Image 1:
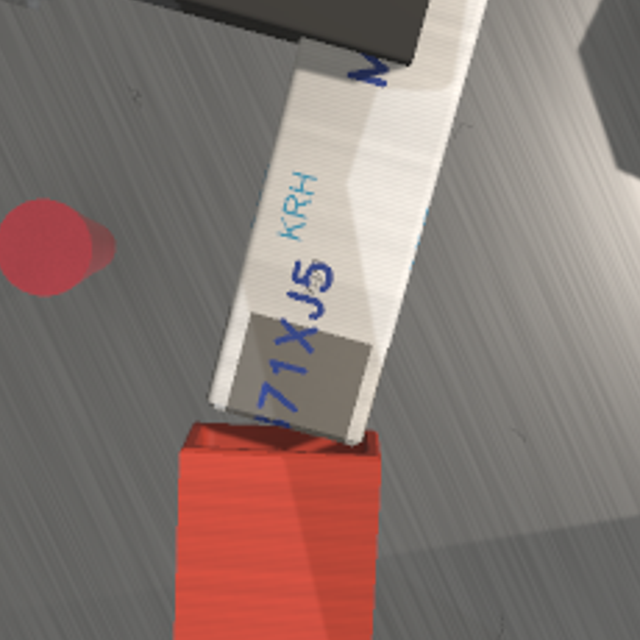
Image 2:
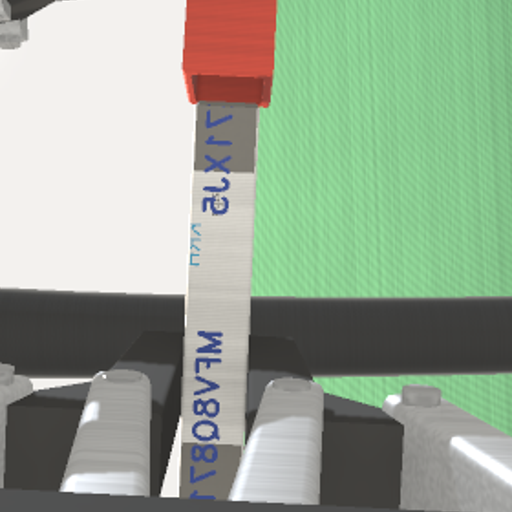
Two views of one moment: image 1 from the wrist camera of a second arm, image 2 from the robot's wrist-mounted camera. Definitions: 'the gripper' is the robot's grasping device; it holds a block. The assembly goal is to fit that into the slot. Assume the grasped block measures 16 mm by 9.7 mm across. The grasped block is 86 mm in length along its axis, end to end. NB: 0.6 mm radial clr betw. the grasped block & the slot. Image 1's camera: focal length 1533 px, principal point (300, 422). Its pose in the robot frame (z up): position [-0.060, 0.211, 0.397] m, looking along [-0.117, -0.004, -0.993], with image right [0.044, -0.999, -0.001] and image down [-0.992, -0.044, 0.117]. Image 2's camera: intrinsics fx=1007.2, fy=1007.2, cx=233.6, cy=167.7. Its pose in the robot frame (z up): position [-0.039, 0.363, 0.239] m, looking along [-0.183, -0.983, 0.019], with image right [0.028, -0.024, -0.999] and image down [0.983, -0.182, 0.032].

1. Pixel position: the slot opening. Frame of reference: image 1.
(283, 438)
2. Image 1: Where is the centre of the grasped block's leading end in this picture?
(283, 419)
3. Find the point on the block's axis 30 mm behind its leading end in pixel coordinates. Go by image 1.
(363, 128)
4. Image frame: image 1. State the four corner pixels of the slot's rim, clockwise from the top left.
(203, 423), (366, 431), (368, 454), (193, 446)
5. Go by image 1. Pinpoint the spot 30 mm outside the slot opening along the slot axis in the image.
(295, 138)
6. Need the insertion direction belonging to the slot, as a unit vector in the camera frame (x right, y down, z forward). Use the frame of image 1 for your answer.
[-0.04, 0.98, 0.20]
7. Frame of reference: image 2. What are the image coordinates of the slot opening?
(228, 90)
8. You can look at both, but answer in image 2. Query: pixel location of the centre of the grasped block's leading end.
(228, 103)
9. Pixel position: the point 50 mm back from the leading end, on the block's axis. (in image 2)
(213, 422)
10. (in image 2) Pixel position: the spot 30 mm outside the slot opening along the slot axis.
(217, 284)
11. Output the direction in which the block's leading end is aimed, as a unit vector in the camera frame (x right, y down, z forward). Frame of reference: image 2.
[0.05, -1.00, -0.04]
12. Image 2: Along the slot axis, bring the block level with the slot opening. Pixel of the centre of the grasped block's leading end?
(229, 90)
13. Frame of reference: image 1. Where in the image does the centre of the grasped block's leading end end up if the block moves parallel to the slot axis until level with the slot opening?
(283, 438)
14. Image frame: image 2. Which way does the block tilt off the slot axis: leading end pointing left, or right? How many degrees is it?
Left, 0.7°
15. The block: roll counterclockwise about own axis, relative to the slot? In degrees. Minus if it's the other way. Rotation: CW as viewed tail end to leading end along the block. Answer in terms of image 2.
0.0
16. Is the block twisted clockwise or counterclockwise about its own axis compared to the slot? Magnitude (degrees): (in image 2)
0.0°
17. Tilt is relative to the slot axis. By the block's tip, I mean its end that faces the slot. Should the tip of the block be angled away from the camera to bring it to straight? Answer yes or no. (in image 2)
yes
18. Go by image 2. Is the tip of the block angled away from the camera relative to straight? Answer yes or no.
no
